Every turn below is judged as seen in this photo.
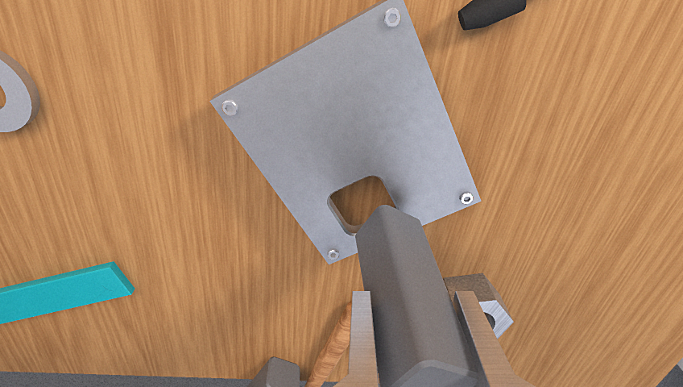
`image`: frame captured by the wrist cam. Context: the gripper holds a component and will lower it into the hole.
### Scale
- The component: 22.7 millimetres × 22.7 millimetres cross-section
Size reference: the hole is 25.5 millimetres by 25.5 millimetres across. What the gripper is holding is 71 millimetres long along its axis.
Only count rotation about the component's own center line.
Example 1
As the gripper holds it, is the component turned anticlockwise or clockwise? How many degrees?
31° clockwise
